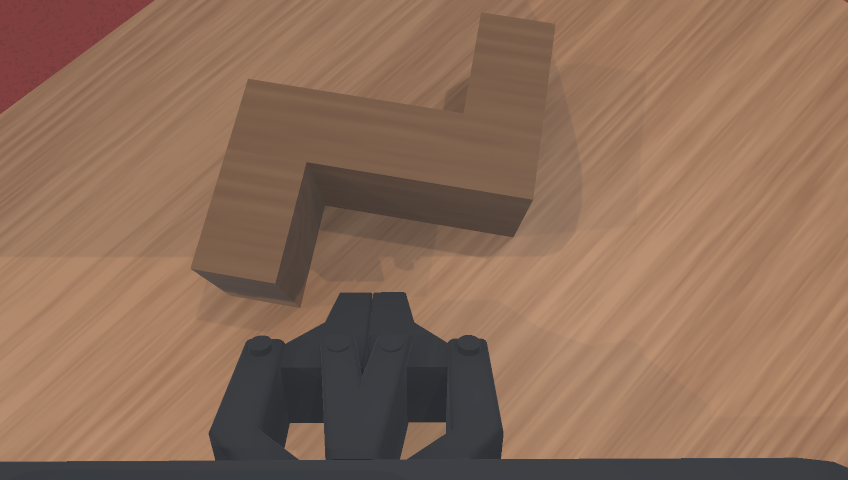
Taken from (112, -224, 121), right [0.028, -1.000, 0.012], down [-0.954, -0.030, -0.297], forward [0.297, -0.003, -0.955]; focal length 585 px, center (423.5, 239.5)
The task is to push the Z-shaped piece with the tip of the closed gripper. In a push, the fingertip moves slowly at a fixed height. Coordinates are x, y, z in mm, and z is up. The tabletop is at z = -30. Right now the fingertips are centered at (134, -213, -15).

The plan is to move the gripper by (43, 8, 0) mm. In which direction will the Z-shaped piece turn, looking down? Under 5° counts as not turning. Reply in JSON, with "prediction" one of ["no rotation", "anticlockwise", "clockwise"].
{"prediction": "clockwise"}
